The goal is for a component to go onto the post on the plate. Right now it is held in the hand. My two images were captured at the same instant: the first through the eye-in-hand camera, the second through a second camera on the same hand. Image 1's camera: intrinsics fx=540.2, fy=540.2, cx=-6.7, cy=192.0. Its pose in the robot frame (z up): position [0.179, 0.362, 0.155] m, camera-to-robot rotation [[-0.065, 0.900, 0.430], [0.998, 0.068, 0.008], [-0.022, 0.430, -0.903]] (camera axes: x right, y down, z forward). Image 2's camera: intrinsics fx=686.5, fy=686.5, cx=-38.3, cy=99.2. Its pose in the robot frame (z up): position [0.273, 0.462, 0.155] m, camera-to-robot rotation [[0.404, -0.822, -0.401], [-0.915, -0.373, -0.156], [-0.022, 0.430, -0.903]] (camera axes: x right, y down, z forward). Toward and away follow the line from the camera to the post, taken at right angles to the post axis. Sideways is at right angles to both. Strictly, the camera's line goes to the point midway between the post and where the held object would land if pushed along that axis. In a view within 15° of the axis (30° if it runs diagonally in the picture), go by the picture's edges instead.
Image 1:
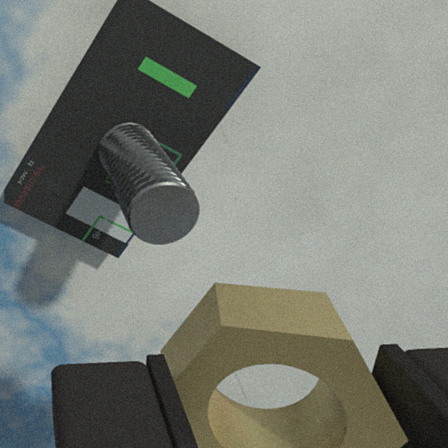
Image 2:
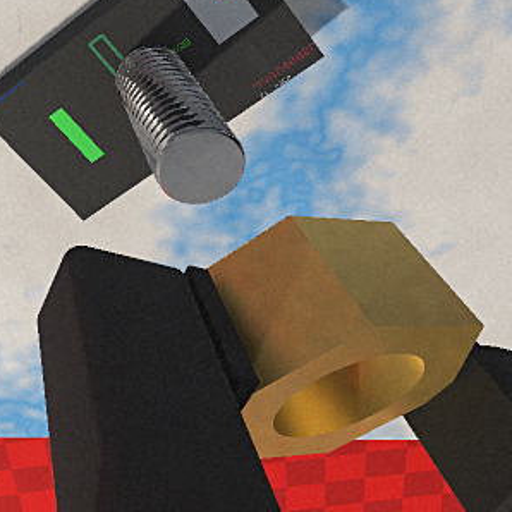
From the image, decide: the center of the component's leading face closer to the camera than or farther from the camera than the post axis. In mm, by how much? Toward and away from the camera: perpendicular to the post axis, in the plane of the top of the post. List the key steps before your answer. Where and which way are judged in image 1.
Image 1: leading end at (260, 362), post at (164, 215)
Image 2: leading end at (276, 289), post at (201, 169)
Let g be the gap along the axis, d the offset away from image 1's camera, and s the offset to the right in image 1
s ≈ 1.7 mm
In image 1 it looks 26.6 mm out along the axis: 0.53 g + 0.85 d - 0.01 s = 26.6
In image 2 it looks 16.4 mm out along the axis: 0.58 g - 0.77 d - 0.27 s = 16.4
Solving: g = 38.6 mm, d = 7.2 mm
So: 7.2 mm farther

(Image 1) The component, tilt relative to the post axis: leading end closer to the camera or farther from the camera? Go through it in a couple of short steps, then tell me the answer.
If it were straight, the component would be seen about 48° from end-on
It's seen about 32° from end-on
Its tail end leans 48 - 32 = 16° closer to the camera, so its leading end points farther from the camera
So: farther

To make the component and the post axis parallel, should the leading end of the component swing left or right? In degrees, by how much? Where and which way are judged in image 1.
9 degrees left

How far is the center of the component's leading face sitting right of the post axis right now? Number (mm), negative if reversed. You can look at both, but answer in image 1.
1.7

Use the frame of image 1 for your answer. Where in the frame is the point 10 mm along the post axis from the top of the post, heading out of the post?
(177, 238)

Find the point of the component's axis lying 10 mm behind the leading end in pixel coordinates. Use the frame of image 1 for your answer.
(270, 402)

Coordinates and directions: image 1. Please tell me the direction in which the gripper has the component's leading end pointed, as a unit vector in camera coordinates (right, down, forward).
[0.31, -0.27, 0.91]

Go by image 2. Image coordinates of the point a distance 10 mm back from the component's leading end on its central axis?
(327, 366)

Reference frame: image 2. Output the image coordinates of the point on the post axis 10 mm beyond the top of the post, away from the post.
(219, 201)

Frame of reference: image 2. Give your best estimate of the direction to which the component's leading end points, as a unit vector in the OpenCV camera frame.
[-0.20, -0.63, 0.75]

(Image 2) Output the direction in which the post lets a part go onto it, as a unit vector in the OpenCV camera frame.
[0.02, -0.43, 0.90]

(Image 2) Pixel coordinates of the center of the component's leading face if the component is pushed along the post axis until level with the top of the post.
(187, 134)

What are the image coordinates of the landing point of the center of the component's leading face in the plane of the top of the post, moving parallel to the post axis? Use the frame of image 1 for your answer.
(185, 236)
